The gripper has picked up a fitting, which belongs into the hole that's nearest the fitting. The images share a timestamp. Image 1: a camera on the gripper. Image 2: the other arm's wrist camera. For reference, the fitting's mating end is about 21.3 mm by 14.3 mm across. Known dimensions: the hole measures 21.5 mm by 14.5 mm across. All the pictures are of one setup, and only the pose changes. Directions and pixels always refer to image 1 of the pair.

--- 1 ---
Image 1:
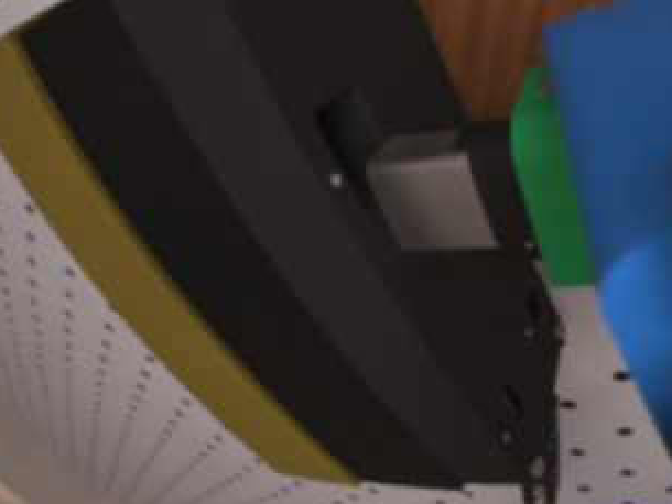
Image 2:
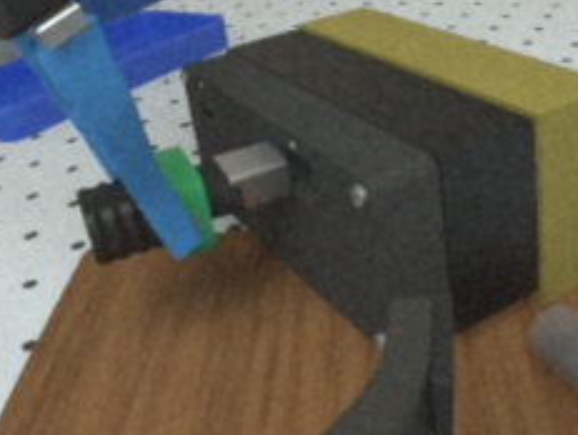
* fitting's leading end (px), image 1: (394, 189)
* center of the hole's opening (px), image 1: (359, 144)
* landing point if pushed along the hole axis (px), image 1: (389, 190)

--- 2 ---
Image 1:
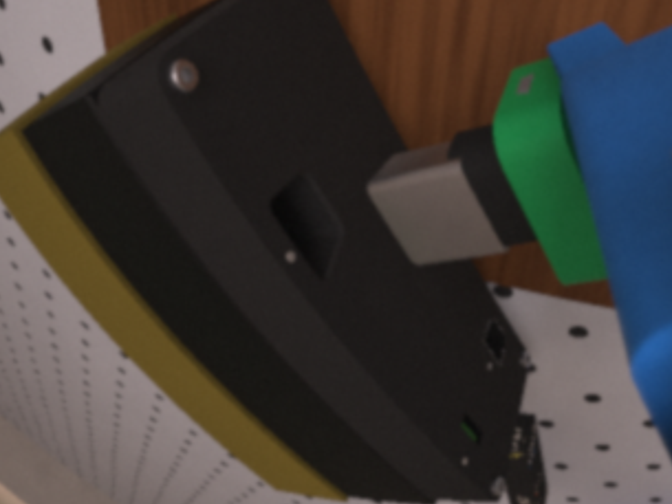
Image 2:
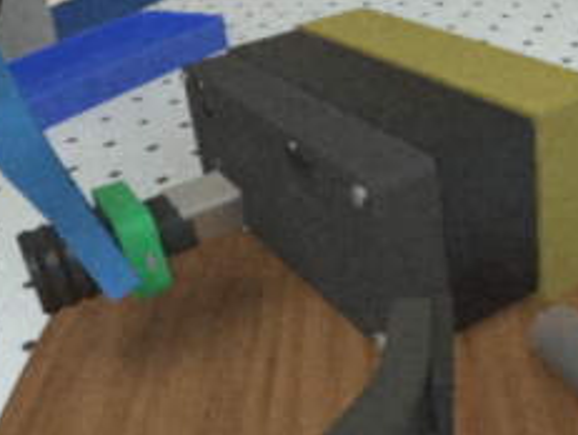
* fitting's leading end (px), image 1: (401, 206)
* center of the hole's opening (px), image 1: (311, 222)
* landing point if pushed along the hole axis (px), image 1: (311, 222)

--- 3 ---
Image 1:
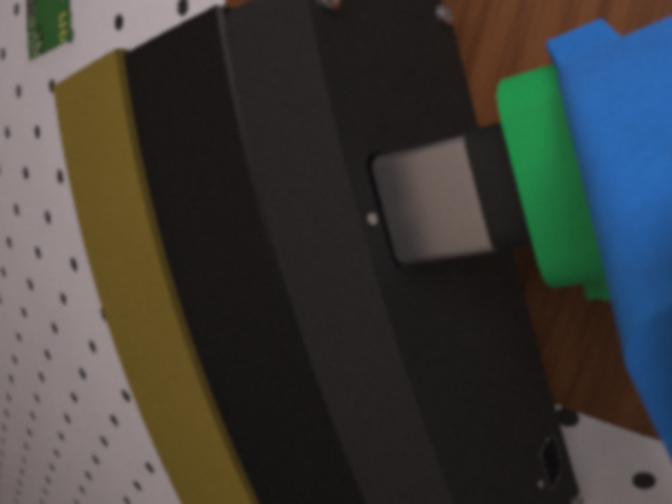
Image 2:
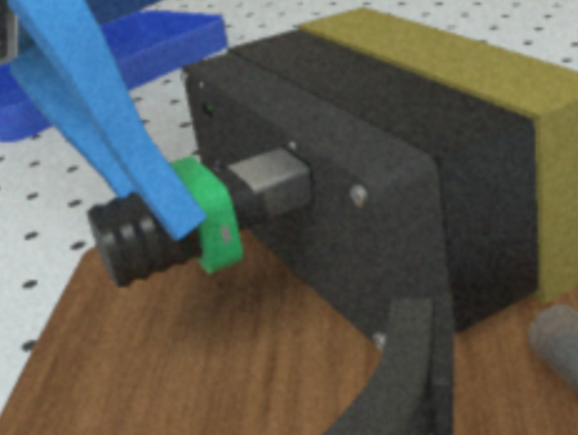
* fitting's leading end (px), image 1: (401, 206)
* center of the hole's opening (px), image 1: (401, 206)
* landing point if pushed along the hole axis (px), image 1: (401, 206)

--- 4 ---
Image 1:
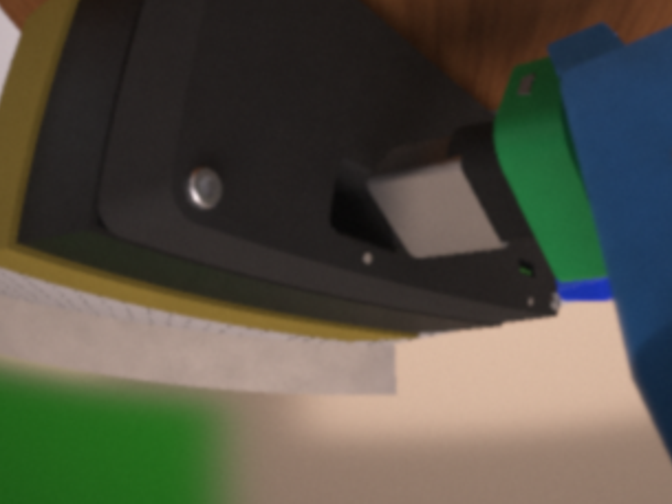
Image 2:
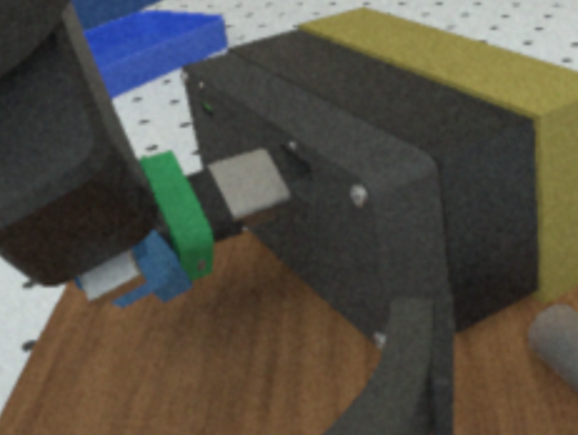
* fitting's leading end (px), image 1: (400, 199)
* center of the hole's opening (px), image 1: (366, 205)
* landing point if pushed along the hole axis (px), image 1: (366, 206)

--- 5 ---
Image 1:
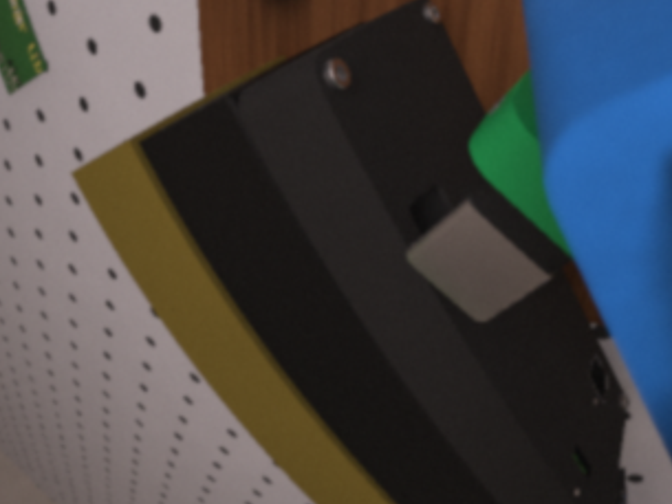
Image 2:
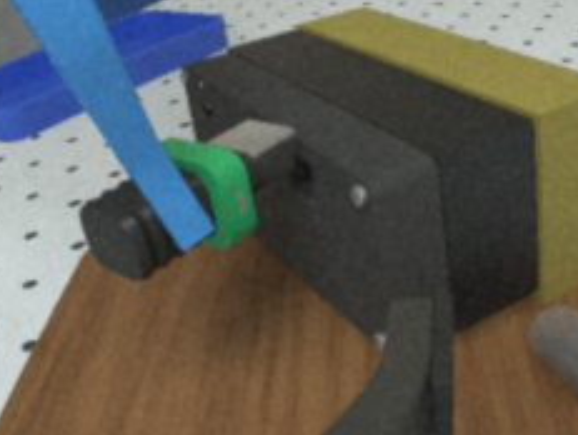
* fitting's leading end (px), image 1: (453, 271)
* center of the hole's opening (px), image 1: (445, 233)
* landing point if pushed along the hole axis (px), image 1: (432, 276)

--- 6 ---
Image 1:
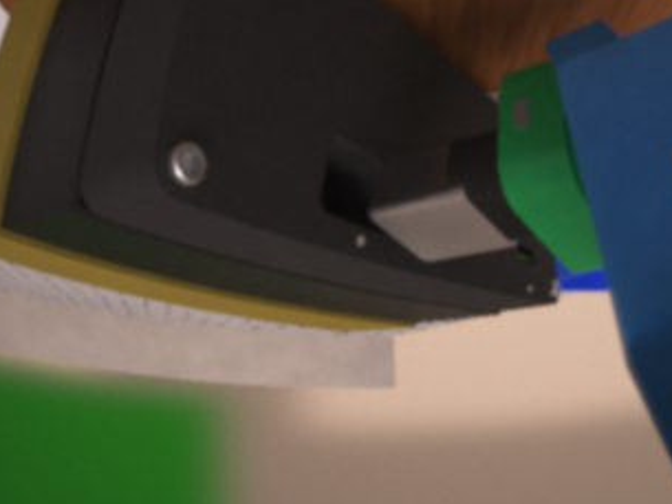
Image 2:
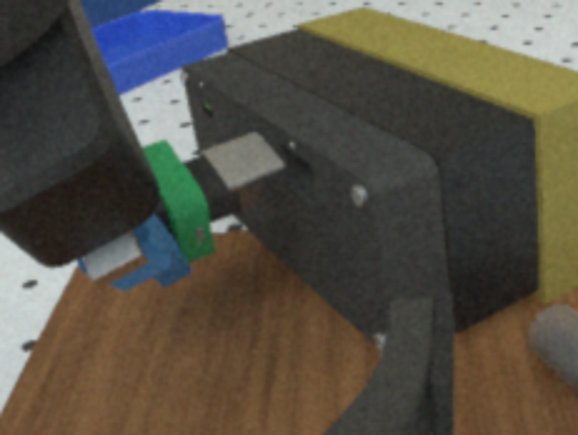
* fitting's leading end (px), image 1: (402, 210)
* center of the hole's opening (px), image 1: (360, 186)
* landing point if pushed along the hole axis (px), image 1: (376, 215)
